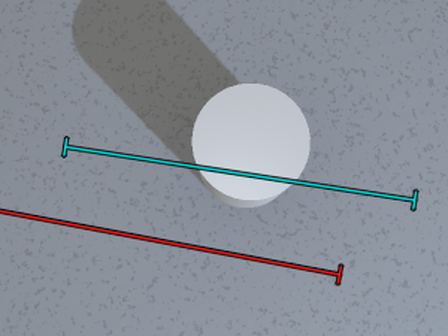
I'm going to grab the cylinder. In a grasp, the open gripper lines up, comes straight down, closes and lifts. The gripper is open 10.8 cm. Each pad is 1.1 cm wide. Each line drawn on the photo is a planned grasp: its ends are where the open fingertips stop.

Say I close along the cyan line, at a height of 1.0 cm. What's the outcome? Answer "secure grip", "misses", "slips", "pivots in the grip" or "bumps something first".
secure grip
